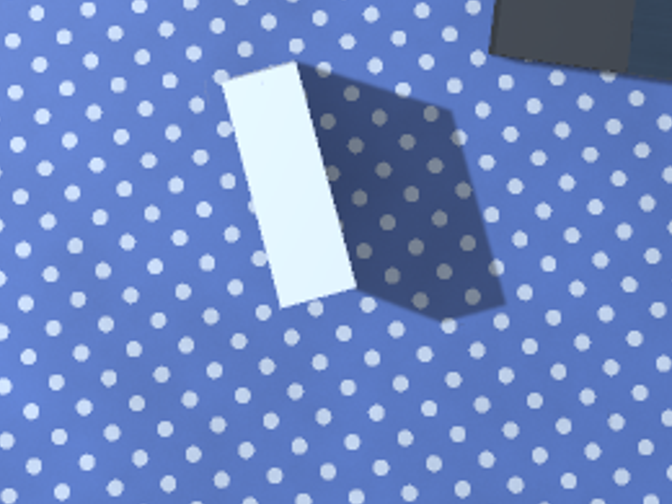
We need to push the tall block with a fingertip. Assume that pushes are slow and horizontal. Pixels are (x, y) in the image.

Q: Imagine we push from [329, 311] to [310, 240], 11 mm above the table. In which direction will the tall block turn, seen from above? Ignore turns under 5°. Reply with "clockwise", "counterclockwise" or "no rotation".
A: no rotation
